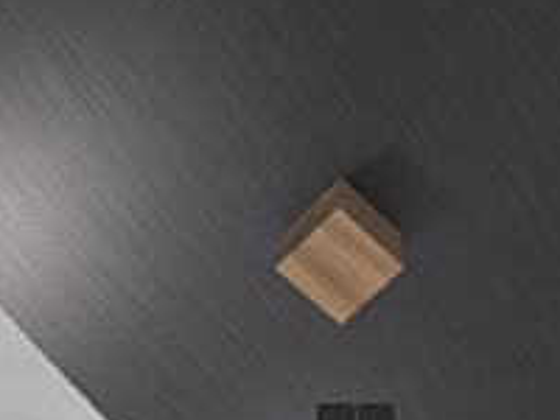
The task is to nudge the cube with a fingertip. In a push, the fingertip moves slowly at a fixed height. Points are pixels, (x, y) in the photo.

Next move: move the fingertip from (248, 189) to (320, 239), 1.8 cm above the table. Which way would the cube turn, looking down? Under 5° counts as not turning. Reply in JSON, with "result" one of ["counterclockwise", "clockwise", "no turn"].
{"result": "no turn"}

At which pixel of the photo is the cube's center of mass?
(340, 249)

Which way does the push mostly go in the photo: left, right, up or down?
right
